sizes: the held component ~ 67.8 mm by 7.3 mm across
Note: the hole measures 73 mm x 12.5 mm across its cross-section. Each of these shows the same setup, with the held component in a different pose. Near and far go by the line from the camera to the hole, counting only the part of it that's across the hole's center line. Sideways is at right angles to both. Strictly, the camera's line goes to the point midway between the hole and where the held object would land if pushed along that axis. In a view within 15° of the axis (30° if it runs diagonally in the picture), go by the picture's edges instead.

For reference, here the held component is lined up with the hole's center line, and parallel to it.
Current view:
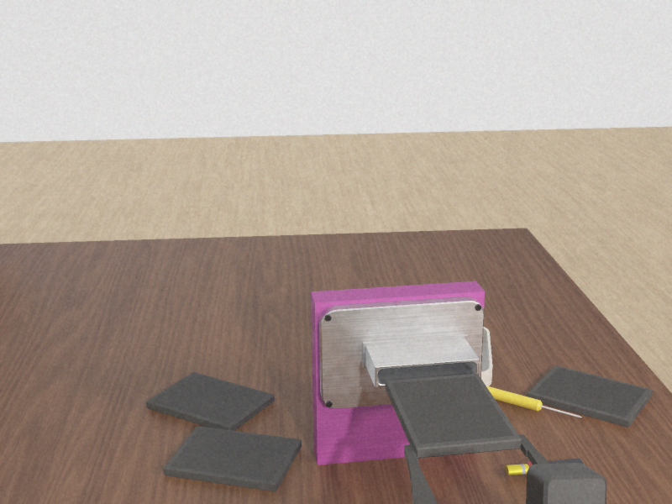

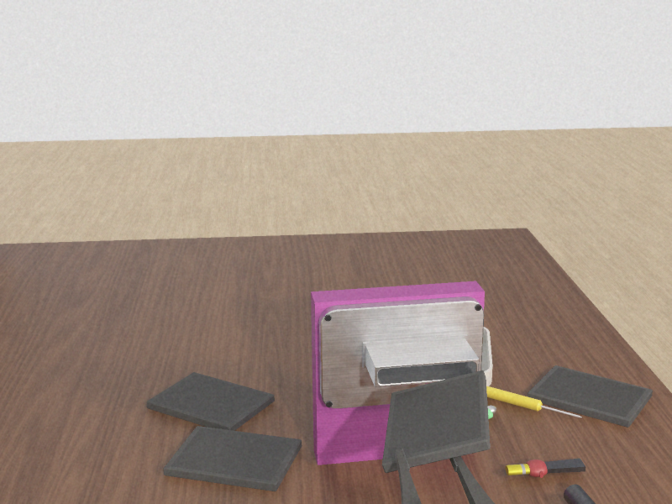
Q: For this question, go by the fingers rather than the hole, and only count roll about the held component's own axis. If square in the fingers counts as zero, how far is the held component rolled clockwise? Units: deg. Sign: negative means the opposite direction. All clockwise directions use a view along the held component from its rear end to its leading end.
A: -23
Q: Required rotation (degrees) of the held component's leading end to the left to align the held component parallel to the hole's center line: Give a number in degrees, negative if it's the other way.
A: 15
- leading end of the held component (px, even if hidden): (438, 385)
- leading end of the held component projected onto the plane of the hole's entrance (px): (432, 374)
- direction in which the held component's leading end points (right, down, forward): [0.12, -0.34, 0.93]

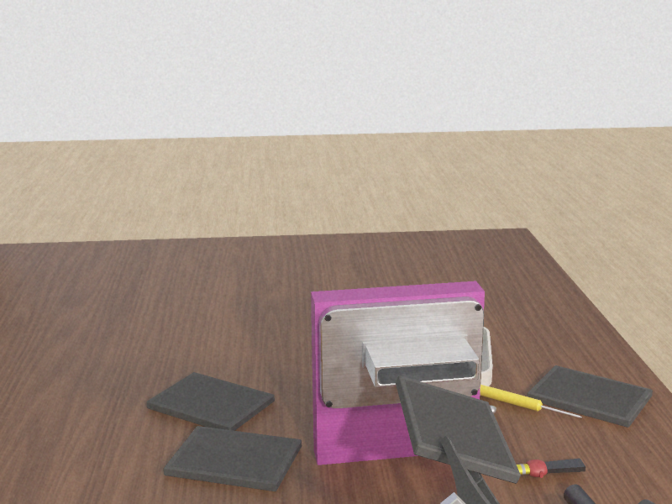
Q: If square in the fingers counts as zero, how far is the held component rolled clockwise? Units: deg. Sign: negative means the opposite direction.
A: -30
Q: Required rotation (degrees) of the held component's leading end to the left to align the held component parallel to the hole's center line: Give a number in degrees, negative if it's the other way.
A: 5
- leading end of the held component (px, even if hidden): (442, 392)
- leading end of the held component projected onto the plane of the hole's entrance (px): (431, 373)
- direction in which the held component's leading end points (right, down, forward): [-0.06, -0.32, 0.94]

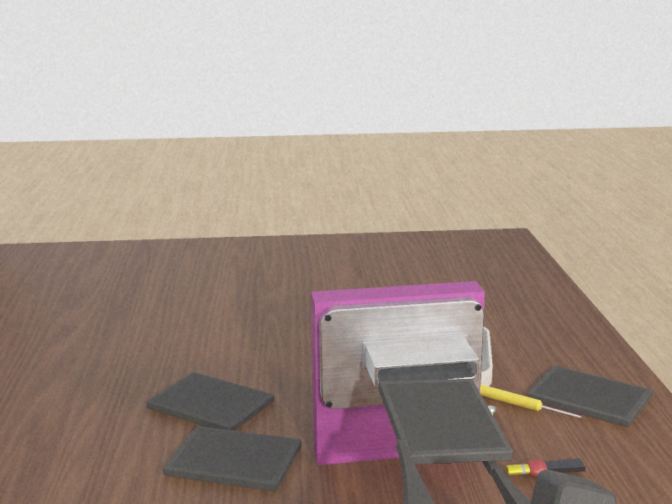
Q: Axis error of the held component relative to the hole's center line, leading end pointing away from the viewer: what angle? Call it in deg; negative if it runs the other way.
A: -2
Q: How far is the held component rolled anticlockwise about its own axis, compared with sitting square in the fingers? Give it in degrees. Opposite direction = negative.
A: 12
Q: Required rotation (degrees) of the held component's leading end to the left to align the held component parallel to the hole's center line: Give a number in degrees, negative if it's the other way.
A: 2
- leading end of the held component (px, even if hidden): (425, 383)
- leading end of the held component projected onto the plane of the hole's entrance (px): (419, 373)
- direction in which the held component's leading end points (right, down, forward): [-0.15, -0.36, 0.92]

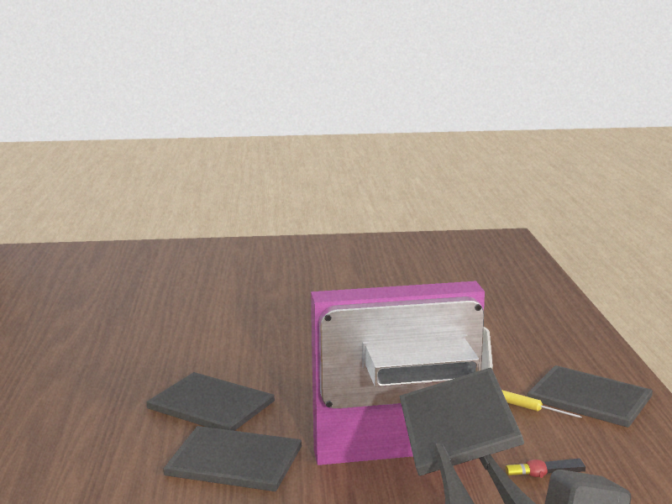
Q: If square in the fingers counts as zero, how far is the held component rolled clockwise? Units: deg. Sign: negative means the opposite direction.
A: -29
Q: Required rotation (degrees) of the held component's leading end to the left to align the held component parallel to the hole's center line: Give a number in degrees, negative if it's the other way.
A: 6
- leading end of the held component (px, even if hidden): (446, 385)
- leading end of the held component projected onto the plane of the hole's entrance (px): (439, 372)
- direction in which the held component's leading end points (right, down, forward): [-0.05, -0.33, 0.94]

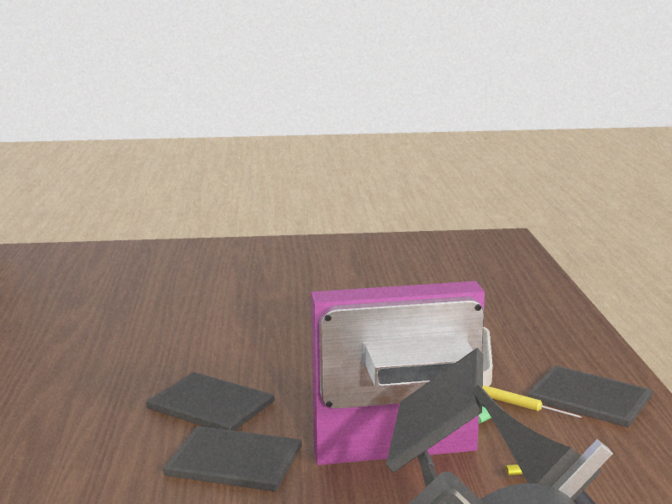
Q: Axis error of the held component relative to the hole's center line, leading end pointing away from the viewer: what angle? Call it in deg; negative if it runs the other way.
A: 12
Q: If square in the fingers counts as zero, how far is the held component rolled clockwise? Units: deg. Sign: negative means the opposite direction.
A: 10
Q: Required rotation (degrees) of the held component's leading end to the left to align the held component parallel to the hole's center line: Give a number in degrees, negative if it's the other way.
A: 14
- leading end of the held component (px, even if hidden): (441, 378)
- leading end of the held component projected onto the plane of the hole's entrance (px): (429, 357)
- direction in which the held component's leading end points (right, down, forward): [0.16, -0.25, 0.95]

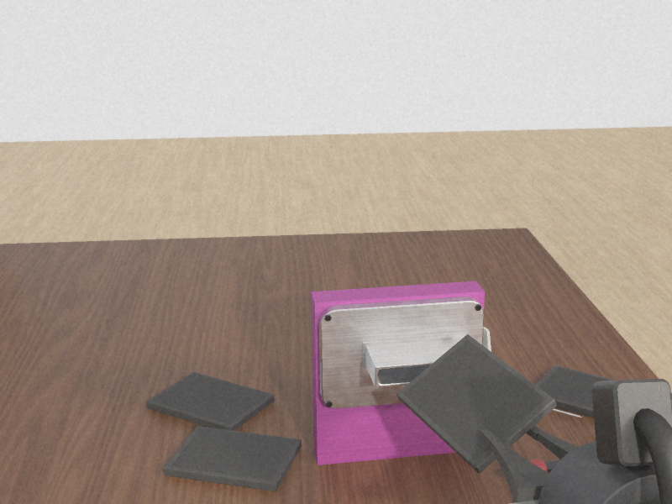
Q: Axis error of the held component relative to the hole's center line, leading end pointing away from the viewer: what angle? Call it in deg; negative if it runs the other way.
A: -16
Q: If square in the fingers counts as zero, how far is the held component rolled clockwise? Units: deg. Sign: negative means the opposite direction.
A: -29
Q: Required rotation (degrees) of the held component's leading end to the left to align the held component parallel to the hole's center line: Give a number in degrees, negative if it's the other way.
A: -15
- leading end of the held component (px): (433, 366)
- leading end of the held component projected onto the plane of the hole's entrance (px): (430, 360)
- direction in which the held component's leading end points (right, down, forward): [-0.49, -0.38, 0.78]

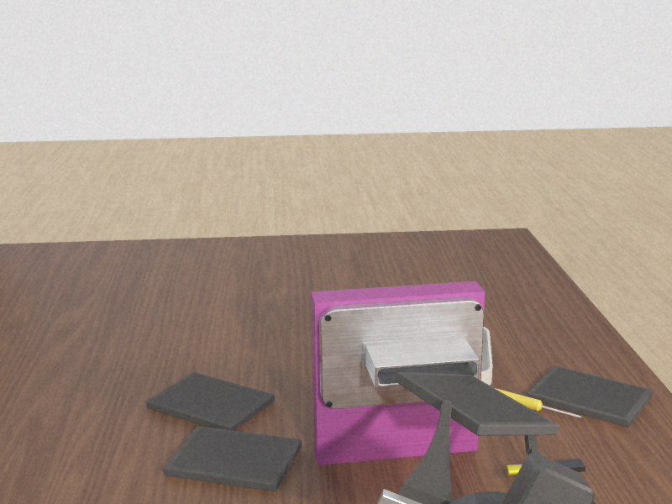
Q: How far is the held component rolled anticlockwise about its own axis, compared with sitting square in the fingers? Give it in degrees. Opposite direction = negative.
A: 11
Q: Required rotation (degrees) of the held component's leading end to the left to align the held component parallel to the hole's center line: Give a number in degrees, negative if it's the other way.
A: -20
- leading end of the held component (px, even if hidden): (433, 377)
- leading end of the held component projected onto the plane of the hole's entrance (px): (429, 370)
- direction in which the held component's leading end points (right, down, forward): [-0.50, -0.24, 0.83]
